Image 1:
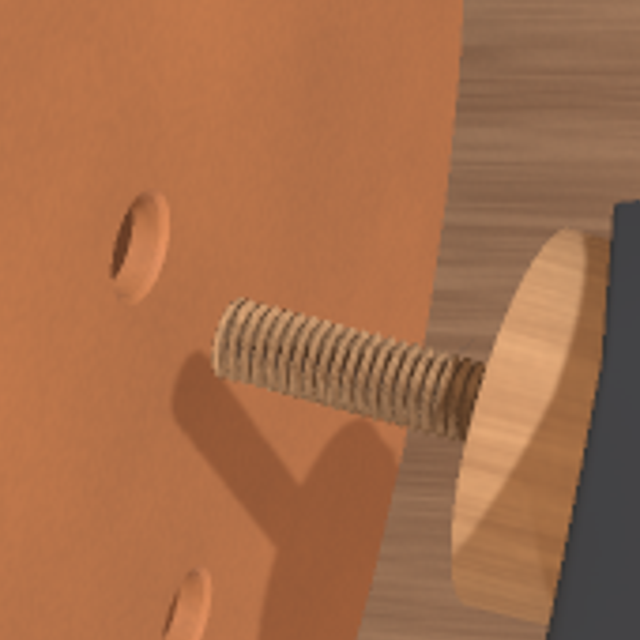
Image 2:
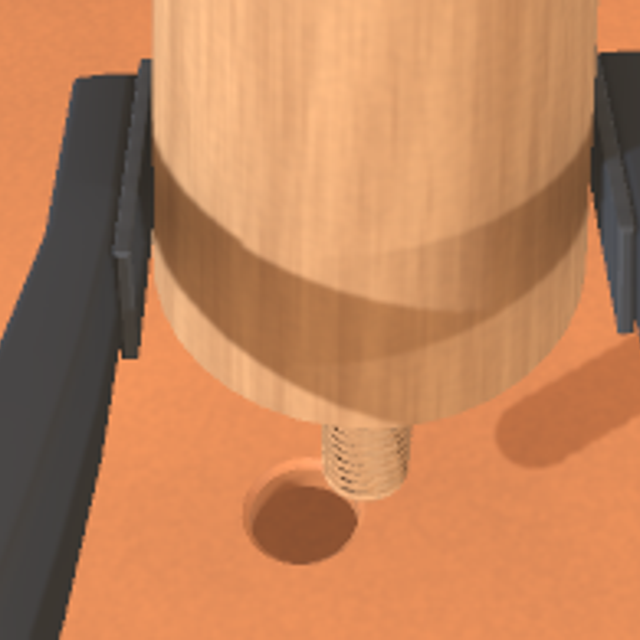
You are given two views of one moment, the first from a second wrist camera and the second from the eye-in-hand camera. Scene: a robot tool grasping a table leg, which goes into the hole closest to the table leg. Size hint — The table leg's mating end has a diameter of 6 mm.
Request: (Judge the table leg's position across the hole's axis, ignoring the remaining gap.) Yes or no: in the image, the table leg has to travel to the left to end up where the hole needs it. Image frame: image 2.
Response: Yes
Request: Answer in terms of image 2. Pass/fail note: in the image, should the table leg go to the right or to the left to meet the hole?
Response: To the left
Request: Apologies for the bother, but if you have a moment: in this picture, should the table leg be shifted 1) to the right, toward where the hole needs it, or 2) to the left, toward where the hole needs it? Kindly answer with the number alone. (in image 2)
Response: 2
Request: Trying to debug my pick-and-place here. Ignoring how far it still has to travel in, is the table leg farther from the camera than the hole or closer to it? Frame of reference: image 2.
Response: Closer
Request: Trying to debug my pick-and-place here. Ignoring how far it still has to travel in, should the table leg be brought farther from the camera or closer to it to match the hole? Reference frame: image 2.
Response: Farther
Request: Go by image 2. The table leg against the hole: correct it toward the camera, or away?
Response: away
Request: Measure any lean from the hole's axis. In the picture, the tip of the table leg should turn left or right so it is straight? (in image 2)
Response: right
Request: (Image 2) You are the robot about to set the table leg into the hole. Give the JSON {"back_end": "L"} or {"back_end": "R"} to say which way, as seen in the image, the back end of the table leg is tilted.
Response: {"back_end": "R"}
